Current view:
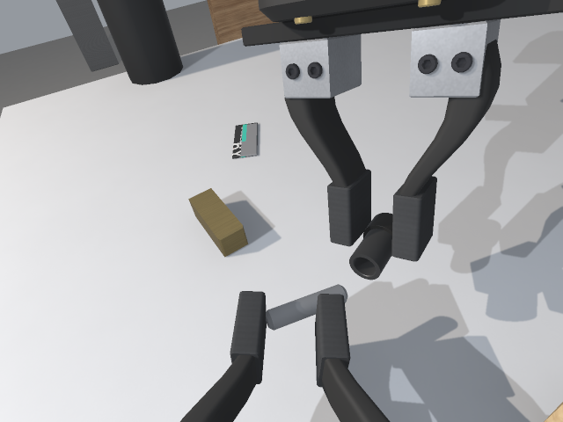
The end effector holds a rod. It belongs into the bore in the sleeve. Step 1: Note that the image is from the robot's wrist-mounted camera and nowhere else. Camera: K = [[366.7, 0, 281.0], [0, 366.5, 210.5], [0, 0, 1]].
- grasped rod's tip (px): (344,292)
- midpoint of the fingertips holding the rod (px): (291,309)
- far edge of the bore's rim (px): (360,273)
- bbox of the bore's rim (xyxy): [353, 257, 375, 276]
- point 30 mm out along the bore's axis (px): (322,330)
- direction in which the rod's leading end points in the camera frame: [0.93, -0.27, 0.27]
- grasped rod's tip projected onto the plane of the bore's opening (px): (347,287)

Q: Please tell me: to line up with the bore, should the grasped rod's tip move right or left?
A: right

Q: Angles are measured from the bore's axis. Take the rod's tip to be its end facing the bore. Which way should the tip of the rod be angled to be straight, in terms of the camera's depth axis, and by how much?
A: Away from the camera, 10°

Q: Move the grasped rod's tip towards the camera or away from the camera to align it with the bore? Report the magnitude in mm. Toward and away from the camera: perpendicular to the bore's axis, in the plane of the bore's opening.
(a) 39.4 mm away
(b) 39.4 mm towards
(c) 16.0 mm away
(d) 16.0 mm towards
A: d

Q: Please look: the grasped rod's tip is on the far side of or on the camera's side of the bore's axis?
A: far side

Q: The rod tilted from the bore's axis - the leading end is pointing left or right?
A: right
